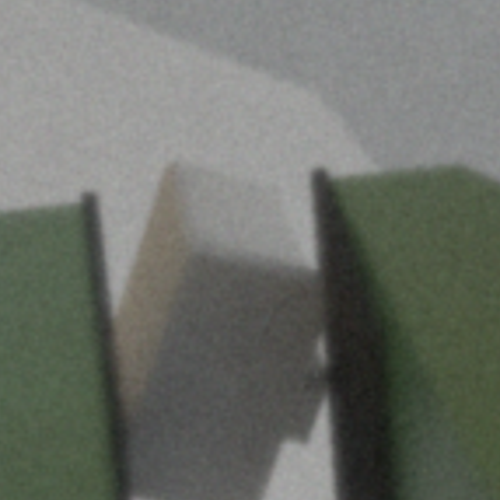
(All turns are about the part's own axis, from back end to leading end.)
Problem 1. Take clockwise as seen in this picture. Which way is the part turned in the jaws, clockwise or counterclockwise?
clockwise
